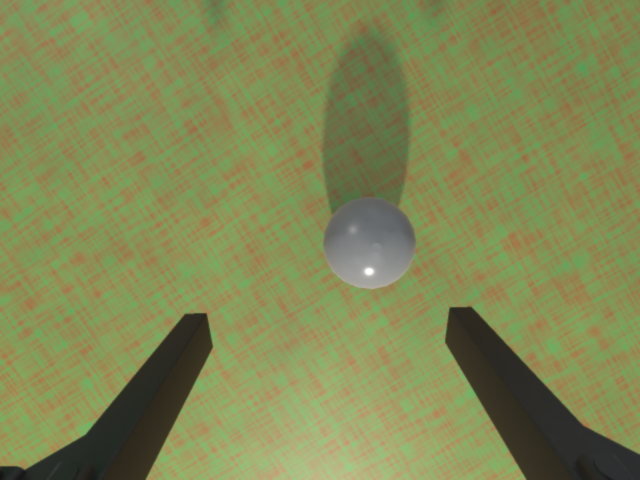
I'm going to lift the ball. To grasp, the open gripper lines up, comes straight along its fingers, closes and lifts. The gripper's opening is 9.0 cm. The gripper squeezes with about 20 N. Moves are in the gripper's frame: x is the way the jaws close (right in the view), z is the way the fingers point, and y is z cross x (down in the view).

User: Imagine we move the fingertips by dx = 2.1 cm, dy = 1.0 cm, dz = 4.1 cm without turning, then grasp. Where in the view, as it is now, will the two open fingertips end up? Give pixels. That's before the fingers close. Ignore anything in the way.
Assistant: (279, 296) and (453, 292)

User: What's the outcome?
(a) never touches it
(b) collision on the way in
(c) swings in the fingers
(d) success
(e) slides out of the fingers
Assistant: e

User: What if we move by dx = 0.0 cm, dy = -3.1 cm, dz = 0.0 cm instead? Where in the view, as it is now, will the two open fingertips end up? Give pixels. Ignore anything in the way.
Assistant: (196, 257) and (456, 250)

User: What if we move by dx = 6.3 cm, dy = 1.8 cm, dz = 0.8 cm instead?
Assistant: (371, 350) and (586, 346)
